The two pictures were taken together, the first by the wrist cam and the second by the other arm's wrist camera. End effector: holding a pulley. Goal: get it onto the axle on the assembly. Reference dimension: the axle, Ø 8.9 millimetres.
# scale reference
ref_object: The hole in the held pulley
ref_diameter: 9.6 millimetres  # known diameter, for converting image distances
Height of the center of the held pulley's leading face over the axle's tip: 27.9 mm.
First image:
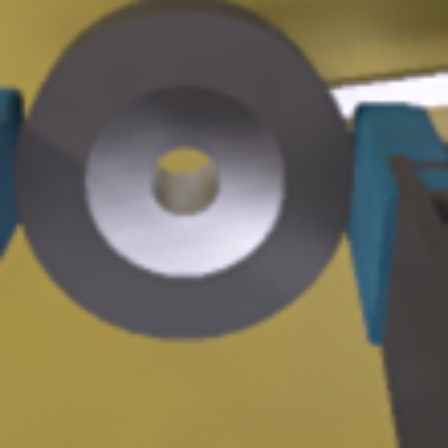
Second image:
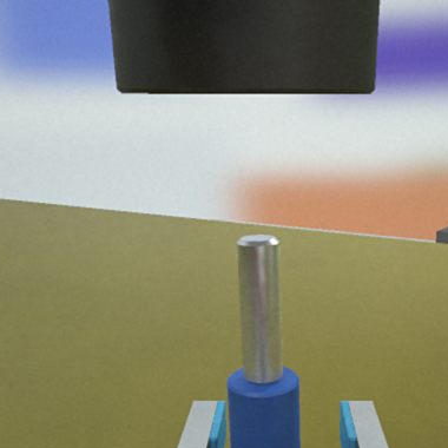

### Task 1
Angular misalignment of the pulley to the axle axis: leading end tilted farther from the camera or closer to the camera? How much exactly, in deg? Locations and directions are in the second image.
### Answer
farther, 4 degrees
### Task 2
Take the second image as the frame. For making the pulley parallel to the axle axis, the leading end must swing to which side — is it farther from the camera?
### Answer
no
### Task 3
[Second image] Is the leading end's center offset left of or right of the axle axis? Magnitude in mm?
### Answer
left, 1 mm
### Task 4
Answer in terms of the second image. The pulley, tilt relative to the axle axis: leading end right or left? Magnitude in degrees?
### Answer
left, 1 degree
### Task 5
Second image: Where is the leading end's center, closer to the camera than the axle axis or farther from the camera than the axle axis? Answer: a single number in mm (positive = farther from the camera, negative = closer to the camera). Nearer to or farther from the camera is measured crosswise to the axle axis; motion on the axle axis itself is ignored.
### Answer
-4
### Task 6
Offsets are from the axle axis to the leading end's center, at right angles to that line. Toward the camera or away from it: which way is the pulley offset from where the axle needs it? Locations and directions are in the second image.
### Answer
Toward
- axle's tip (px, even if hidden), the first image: (168, 99)
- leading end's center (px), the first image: (182, 144)
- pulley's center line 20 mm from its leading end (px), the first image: (184, 179)
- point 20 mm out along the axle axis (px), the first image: (161, 128)
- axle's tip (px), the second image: (257, 237)
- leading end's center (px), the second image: (247, 94)
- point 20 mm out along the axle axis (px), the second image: (254, 137)
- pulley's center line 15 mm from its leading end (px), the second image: (246, 4)
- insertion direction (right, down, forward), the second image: [0.02, 0.96, 0.26]
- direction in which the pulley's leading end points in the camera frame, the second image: [0.00, 0.94, 0.34]
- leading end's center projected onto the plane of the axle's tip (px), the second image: (253, 241)
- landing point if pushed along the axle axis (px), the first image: (189, 101)
